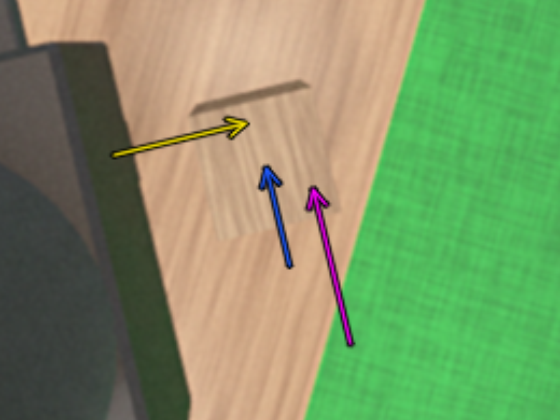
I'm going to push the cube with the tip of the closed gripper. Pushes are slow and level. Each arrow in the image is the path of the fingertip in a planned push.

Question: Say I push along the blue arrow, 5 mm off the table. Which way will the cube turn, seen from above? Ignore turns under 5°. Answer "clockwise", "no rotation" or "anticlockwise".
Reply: no rotation
